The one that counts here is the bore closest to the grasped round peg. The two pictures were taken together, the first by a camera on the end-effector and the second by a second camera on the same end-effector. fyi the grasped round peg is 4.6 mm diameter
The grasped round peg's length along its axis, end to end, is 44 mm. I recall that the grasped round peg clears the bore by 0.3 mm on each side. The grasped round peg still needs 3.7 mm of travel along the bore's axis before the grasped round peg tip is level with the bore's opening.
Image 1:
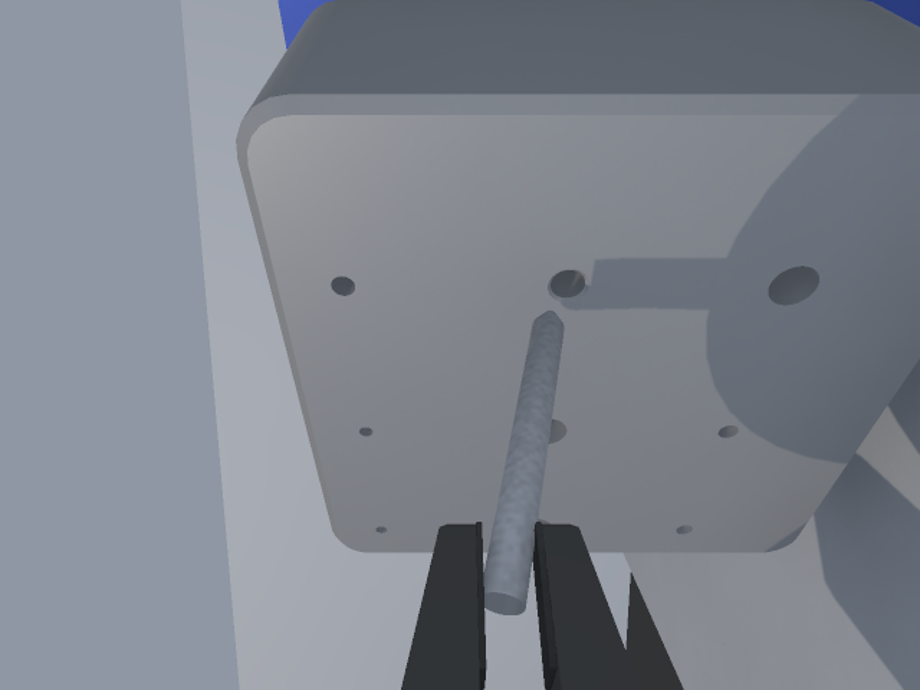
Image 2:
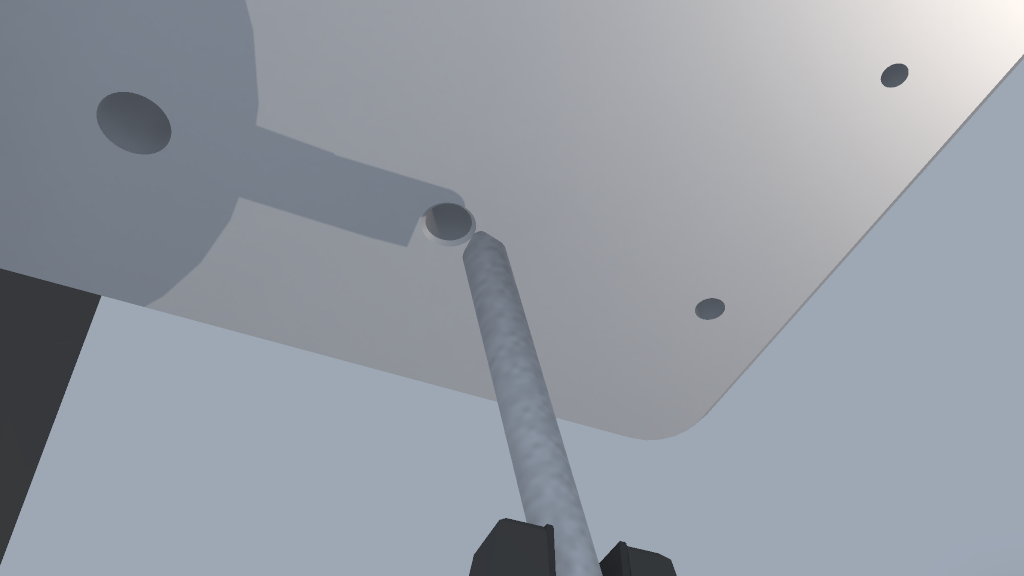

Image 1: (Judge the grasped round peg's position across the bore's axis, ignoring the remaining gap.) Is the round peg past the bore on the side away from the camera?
Yes

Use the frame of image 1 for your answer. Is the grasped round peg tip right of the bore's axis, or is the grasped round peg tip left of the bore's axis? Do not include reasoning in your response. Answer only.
Left

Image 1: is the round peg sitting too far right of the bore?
no

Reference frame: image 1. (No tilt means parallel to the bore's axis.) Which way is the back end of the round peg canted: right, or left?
It's canted left.
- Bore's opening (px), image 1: (568, 286)
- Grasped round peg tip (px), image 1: (550, 314)
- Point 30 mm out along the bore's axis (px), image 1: (602, 447)
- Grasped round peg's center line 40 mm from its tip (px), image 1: (508, 568)
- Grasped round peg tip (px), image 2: (479, 237)
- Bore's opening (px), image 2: (448, 225)
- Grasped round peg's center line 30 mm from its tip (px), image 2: (545, 480)
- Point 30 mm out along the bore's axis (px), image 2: (430, 445)
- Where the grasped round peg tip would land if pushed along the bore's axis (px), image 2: (480, 216)
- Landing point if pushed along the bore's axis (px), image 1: (547, 299)

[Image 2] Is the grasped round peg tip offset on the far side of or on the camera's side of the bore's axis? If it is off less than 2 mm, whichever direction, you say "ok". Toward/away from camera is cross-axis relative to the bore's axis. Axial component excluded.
ok

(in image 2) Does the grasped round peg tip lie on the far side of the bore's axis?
No
